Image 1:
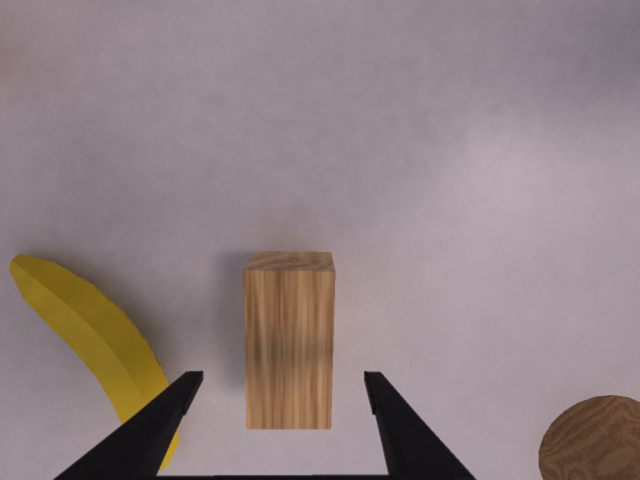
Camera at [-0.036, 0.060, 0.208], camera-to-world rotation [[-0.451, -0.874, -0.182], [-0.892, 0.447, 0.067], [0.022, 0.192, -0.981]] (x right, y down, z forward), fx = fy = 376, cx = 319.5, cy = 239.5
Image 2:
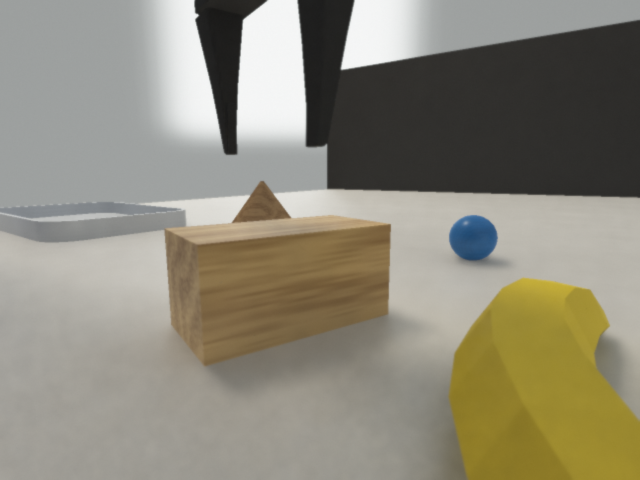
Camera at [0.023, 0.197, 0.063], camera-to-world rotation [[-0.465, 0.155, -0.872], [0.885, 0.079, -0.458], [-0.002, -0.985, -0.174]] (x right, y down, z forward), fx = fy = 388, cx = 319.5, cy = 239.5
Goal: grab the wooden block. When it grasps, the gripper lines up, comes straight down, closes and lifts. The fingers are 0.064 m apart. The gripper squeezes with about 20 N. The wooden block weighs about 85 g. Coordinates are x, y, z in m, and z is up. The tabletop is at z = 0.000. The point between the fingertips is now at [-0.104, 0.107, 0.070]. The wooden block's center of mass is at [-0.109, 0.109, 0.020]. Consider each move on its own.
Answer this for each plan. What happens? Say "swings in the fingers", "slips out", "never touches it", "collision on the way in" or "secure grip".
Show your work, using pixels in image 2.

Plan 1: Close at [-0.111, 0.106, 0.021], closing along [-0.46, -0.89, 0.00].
Open fingertips: [247, 257] and [320, 289]
Their height above the table: 0.021 m
Way in: clear.
The fingers overlap it by 0.020 m from their tips.
Width at the pads: 0.042 m
Once gripped, the pads press on it head-on.
Weight: about 85 g
Center of mass: [282, 273], 0.000 m horizontally from the middle of where it's gripped
The pads can hold that.
Answer: secure grip

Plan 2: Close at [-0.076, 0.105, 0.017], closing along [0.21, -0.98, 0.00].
Open fingertips: [143, 295] and [307, 311]
Their height above the table: 0.017 m
Way in: clear.
The fingers overlap it by 0.023 m from their tips.
They meet a corner or a slope.
That's too steep for friction to hold.
Answer: slips out

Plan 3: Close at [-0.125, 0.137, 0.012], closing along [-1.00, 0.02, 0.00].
Open fingertips: [323, 315] and [384, 273]
Their height above the table: 0.012 m
Way in: clear.
The fingers overlap it by 0.028 m from their tips.
They meet a corner or a slope.
That's too steep for friction to hold.
Answer: slips out

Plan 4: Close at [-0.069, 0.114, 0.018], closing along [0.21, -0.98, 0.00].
Open fingertips: [142, 304] and [321, 322]
Their height above the table: 0.018 m
Way in: clear.
The fingers overlap it by 0.023 m from their tips.
They meet a corner or a slope.
That's too steep for friction to hold.
Answer: slips out

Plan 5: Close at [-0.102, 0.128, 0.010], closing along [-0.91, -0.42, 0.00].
Open fingertips: [307, 346] and [318, 285]
Their height above the table: 0.010 m
Way in: a finger hits the wooden block at [321, 221].
Answer: collision on the way in

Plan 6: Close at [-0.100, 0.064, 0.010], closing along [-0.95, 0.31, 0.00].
Open fingertips: [112, 303] and [247, 274]
Their height above the table: 0.010 m
Way in: clear.
Between the pads: nothing. They close 0.010 m to the side of it.
Answer: never touches it
